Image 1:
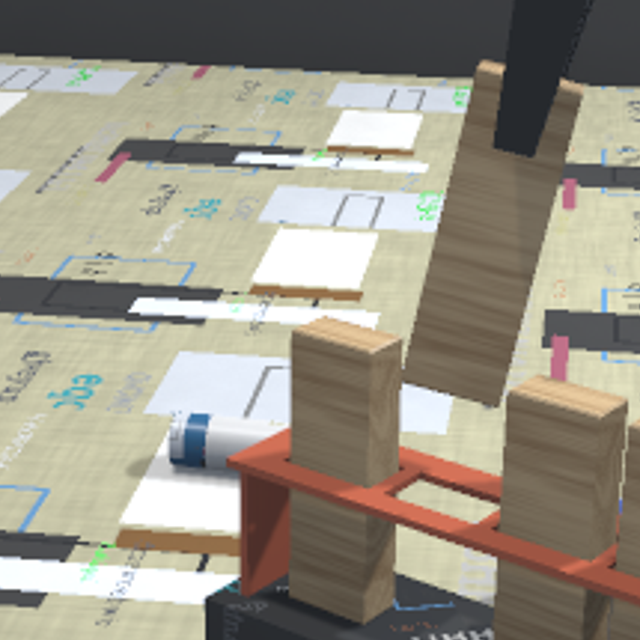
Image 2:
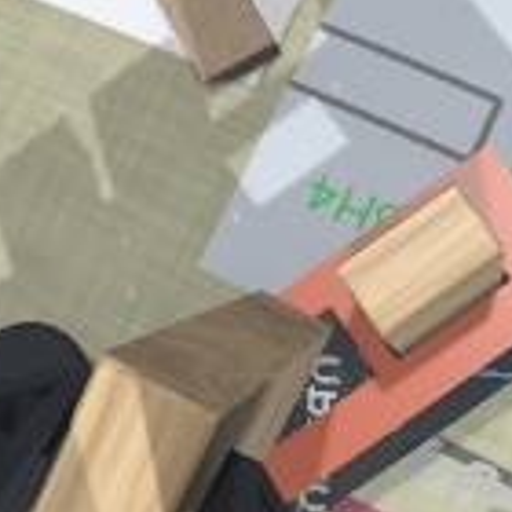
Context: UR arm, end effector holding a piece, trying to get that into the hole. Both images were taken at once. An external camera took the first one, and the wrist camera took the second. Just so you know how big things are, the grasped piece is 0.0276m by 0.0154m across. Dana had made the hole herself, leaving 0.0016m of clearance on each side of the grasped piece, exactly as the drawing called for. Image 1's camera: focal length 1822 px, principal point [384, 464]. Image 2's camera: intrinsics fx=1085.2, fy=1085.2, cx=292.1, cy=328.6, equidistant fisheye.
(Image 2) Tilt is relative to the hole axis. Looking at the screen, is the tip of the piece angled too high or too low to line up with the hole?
Too high
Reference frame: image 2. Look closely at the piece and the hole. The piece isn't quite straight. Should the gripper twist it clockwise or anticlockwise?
clockwise
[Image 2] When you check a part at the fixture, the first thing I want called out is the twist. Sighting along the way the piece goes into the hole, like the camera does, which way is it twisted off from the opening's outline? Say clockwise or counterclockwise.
counterclockwise
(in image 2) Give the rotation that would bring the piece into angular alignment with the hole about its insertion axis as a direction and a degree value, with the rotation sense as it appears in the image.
clockwise 27 deg
